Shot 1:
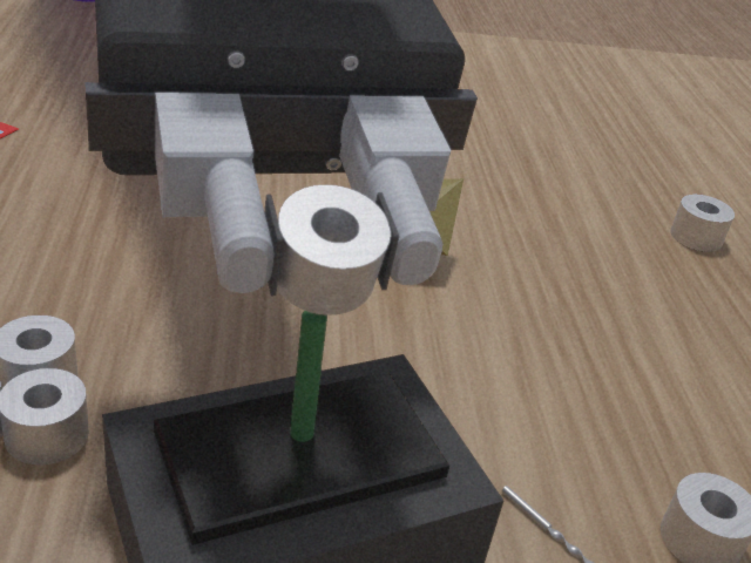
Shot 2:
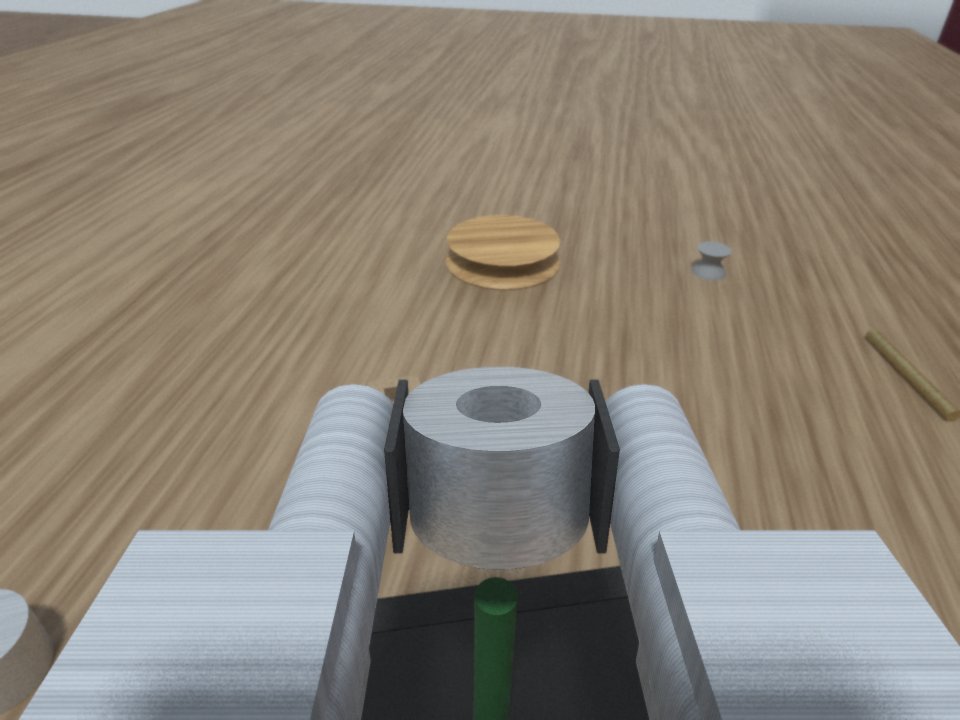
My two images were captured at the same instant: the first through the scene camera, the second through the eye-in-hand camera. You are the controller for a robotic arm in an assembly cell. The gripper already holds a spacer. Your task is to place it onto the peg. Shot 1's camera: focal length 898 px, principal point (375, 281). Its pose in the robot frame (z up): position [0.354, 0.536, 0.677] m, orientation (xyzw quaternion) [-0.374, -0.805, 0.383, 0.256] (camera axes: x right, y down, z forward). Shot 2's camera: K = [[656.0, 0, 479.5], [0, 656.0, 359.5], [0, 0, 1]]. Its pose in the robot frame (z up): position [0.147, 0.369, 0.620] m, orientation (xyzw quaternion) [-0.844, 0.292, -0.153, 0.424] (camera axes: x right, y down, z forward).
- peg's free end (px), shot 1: (314, 316)
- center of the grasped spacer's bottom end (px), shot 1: (322, 273)
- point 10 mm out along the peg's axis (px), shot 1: (317, 287)
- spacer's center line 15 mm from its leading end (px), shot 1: (332, 235)
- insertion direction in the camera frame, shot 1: [-0.12, 0.81, 0.58]
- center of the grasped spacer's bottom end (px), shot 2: (499, 511)
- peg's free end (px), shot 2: (496, 595)
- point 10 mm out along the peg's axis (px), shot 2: (497, 559)
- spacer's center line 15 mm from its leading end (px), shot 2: (498, 427)
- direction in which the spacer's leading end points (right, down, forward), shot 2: [0.02, 0.93, 0.37]
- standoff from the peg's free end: 17 mm
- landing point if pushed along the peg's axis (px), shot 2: (496, 577)
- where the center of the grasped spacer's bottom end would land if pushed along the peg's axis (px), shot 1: (317, 323)

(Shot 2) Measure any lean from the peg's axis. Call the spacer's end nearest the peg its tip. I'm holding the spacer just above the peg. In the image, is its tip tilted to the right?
Yes

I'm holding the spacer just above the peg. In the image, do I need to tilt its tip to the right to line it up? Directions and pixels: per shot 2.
No

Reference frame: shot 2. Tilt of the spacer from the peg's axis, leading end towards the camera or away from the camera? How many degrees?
towards, 14°

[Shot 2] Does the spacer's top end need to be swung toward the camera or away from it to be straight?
The top end needs to be swung toward the camera.

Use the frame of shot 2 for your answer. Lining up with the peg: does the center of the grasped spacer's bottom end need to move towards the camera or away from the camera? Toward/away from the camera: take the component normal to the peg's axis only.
towards

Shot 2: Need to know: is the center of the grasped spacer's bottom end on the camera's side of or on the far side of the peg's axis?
far side

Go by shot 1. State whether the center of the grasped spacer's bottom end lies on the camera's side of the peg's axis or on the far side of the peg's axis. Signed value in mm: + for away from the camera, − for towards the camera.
-3

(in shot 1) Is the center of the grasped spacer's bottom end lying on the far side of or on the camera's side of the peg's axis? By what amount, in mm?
camera's side, 3 mm
